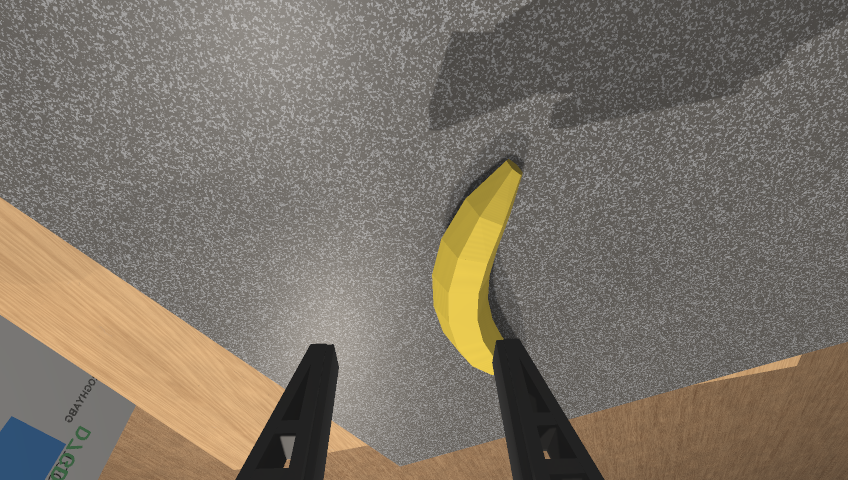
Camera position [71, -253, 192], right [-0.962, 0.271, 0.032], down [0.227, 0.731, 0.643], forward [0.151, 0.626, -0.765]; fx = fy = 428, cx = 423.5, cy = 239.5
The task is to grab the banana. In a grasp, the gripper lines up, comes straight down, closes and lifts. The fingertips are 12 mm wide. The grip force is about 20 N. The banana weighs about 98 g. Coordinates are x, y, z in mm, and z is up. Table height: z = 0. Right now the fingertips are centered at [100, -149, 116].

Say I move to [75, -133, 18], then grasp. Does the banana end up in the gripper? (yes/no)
no

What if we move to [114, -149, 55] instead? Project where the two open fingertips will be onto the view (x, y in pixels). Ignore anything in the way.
[323, 237] and [437, 234]

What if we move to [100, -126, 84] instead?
[370, 319] and [491, 316]
